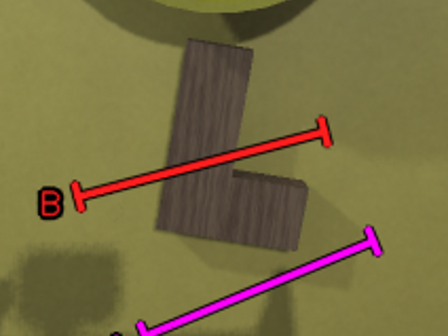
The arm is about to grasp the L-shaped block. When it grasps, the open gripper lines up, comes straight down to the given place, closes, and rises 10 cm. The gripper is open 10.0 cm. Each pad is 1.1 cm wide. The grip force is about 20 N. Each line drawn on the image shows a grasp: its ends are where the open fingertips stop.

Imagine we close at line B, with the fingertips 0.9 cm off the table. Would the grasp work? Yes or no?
Yes
